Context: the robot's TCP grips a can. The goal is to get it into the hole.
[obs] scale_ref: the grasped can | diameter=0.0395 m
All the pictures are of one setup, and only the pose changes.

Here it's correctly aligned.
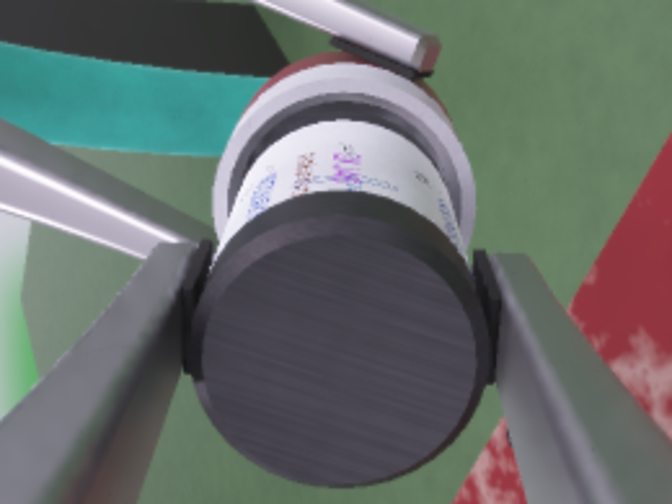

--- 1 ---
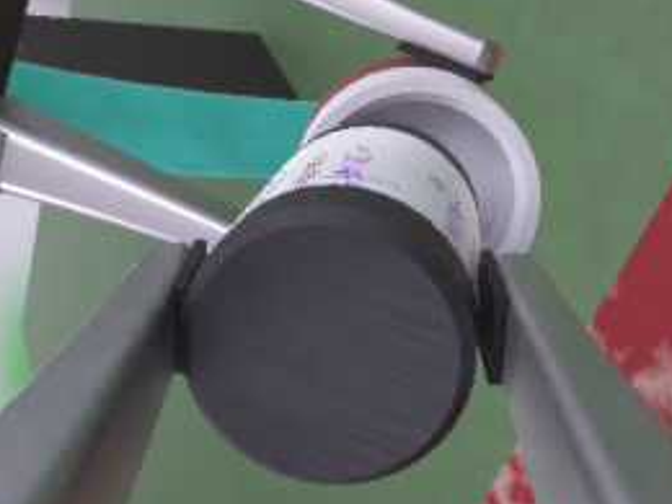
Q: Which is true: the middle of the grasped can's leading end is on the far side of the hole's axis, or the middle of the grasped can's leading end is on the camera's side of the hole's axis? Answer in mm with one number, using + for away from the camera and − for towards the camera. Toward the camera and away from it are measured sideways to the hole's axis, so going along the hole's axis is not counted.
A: -1.4
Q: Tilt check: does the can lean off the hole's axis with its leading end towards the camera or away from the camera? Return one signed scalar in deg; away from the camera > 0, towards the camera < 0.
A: 1.9
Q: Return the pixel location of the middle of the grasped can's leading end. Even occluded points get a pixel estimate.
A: (375, 220)
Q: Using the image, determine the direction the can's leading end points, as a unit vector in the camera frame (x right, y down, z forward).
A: [0.15, -0.29, 0.95]

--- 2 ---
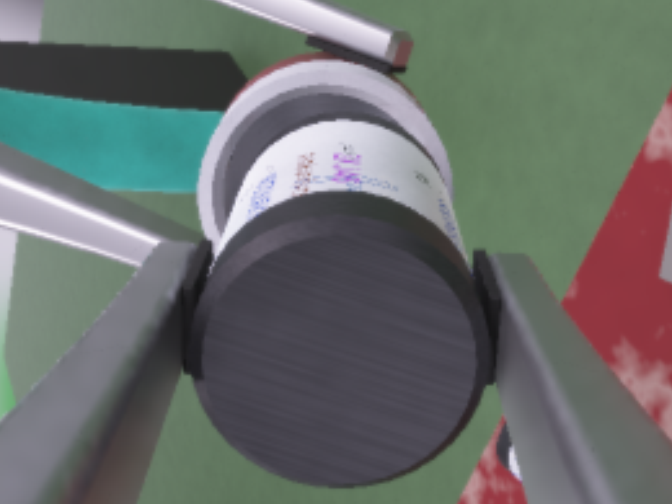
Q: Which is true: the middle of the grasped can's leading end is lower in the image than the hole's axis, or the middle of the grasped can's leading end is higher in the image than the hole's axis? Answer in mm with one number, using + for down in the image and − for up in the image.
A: 0.5
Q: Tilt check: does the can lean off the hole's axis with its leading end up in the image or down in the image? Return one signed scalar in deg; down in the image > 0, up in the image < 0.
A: -2.5
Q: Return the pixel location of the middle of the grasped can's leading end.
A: (343, 211)
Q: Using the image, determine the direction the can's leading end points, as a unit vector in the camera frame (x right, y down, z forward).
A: [0.02, -0.33, 0.94]
